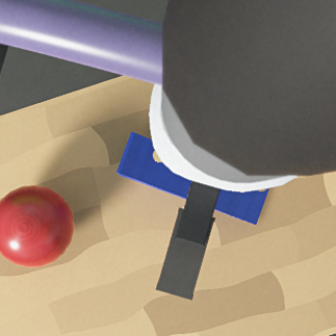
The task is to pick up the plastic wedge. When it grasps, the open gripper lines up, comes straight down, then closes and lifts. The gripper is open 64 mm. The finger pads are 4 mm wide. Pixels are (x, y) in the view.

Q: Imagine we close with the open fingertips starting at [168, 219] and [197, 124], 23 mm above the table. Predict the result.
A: It's held firmly, and lifts cleanly.
